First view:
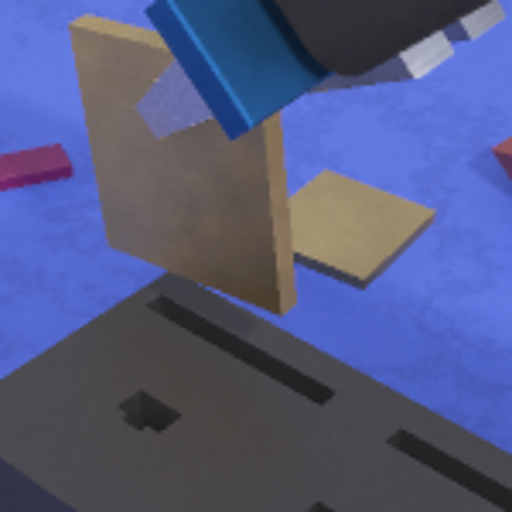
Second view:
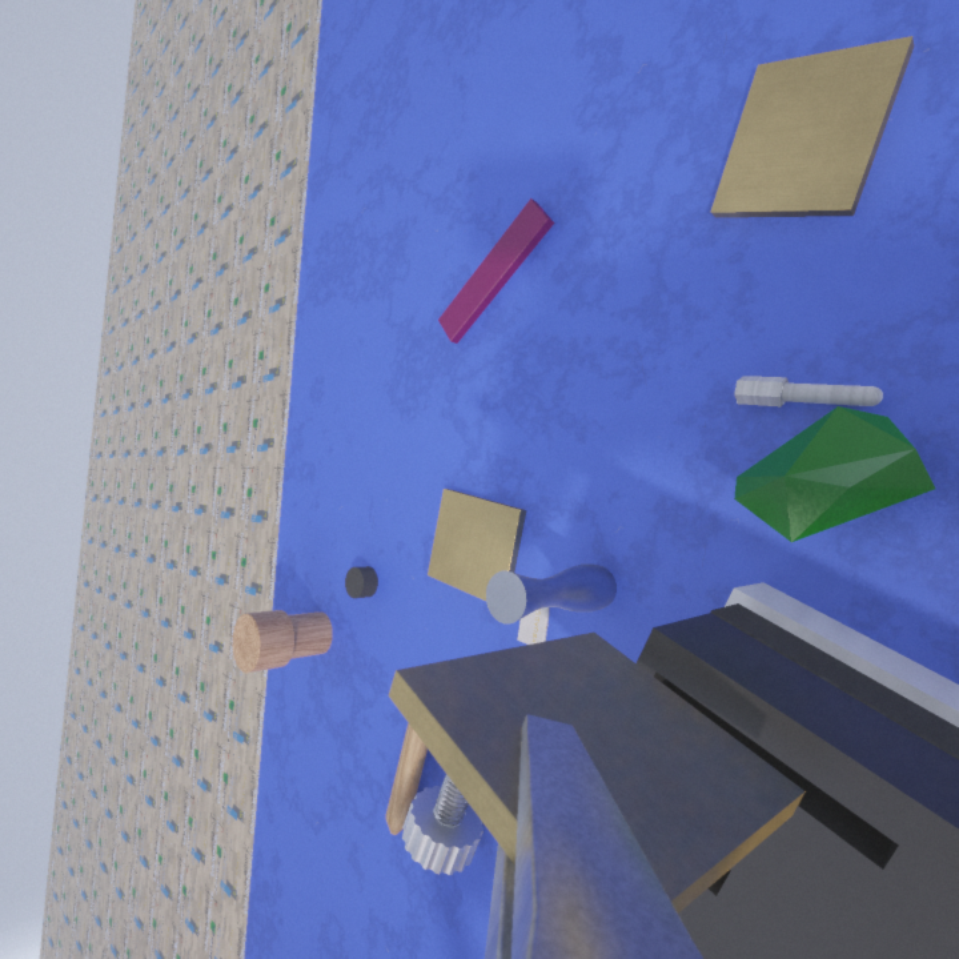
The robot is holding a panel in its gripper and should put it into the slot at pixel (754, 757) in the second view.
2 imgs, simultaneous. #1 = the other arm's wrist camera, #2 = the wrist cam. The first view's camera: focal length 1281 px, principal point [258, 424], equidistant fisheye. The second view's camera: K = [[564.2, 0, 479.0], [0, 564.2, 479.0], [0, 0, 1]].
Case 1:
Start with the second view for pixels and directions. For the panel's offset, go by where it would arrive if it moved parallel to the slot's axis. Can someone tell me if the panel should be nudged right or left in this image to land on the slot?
It should be nudged right.

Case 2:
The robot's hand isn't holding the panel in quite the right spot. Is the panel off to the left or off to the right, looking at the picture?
It's off to the left.

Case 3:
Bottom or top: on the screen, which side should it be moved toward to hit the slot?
bottom

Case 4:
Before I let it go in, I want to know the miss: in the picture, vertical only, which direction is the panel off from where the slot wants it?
Up

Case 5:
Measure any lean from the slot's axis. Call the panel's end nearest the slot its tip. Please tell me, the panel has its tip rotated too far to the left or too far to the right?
Too far to the right.
